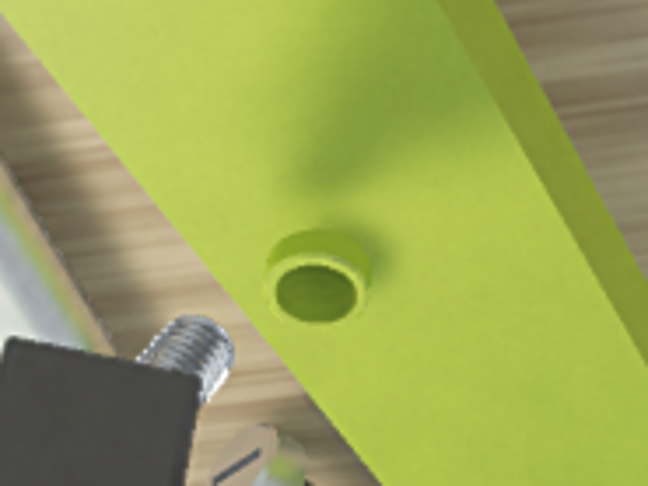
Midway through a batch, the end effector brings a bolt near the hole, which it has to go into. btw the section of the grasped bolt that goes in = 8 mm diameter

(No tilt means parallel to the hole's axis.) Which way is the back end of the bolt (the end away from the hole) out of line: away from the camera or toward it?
Toward it
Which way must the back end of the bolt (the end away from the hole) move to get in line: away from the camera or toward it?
Away from the camera
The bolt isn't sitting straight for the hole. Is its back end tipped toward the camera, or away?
Toward
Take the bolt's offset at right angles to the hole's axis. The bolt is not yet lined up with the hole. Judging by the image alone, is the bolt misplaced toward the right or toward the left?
Toward the left
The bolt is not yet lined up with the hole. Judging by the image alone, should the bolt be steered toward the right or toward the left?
Toward the right
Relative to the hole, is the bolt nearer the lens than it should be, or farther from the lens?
Nearer
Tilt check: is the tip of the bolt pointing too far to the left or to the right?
right
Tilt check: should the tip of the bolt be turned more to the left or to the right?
left
